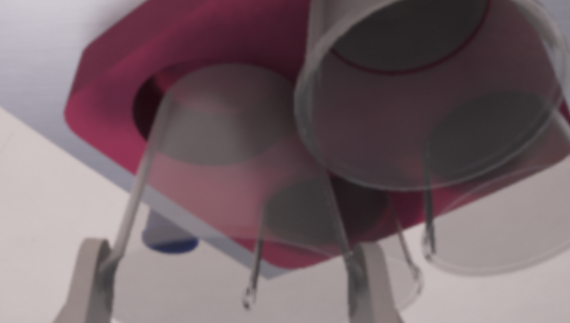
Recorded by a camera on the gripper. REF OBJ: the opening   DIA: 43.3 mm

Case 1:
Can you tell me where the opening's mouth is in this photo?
(209, 117)
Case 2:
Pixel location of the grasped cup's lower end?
(233, 119)
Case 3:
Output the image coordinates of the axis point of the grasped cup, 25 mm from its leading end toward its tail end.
(232, 195)
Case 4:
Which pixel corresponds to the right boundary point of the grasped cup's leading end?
(307, 122)
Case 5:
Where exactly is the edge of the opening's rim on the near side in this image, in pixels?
(210, 59)
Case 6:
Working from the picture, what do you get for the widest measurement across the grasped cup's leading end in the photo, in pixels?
148
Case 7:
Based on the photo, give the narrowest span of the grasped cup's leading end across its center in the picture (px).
102
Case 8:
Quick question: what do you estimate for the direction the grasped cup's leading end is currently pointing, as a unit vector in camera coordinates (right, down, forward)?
[0.01, -0.73, 0.68]
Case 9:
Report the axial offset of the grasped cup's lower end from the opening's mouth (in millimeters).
4
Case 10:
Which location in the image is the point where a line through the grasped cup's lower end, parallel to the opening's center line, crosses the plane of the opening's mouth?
(234, 108)
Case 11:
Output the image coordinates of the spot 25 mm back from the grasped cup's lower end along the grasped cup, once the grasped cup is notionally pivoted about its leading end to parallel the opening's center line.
(232, 195)
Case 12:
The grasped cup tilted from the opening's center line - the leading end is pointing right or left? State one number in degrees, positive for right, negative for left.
0
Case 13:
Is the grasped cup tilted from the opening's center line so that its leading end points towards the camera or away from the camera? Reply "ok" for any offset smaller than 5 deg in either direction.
ok
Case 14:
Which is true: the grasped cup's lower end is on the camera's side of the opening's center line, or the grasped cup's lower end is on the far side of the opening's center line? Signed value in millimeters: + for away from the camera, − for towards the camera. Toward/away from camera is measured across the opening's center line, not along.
-4
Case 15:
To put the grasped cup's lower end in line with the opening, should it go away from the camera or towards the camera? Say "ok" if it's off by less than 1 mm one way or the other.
away
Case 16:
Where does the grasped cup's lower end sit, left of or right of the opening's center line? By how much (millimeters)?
7 mm right
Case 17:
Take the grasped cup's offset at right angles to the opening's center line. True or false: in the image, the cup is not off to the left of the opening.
True
